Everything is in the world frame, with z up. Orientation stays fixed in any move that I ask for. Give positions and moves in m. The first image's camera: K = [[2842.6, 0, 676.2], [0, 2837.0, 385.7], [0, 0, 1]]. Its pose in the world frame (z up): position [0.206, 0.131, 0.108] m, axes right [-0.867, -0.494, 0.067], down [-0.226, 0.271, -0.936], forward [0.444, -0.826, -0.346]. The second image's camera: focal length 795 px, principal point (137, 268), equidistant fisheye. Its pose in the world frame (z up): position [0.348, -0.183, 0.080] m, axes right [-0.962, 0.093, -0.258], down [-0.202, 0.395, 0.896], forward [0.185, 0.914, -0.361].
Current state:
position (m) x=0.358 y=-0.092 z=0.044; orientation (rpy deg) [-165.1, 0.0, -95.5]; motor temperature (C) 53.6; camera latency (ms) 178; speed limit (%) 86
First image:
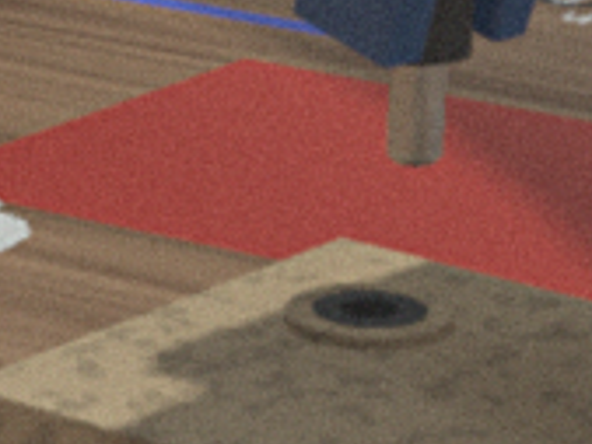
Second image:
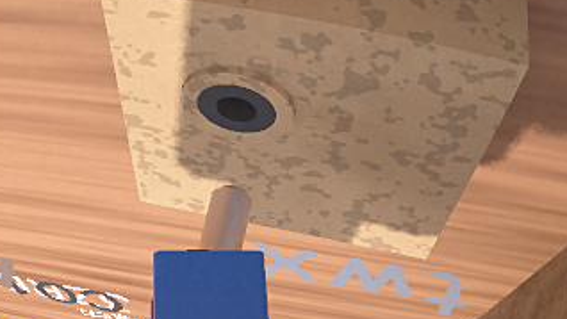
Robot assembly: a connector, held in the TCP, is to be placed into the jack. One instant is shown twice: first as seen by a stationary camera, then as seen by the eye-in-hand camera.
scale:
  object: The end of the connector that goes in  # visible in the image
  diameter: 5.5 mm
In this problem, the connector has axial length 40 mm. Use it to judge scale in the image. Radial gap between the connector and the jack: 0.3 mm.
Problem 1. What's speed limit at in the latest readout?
86%
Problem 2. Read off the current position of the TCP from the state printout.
x=0.358 y=-0.092 z=0.044
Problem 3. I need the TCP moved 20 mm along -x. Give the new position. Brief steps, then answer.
Now at x=0.358 y=-0.092 z=0.044
Move by x=-0.020 y=0.000 z=0.000
x: 0.358 - 0.020 = 0.338
y: -0.092 + 0.000 = -0.092
z: 0.044 + 0.000 = 0.044
Answer: x=0.338 y=-0.092 z=0.044
